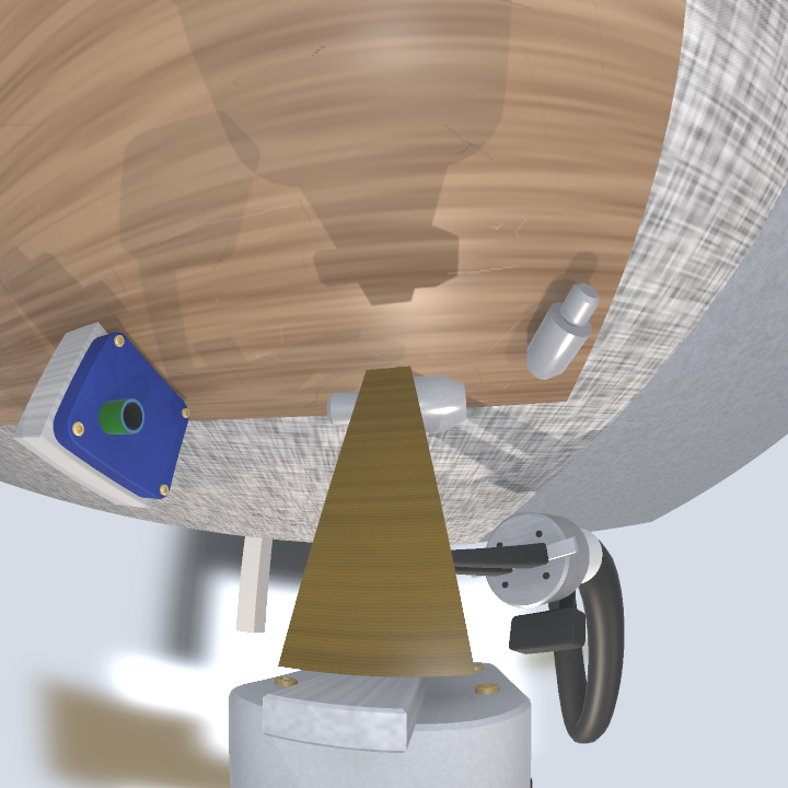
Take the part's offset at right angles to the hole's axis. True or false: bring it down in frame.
False
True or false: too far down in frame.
True
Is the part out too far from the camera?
Yes
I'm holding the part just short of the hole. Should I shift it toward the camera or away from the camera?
I should shift it toward the camera.
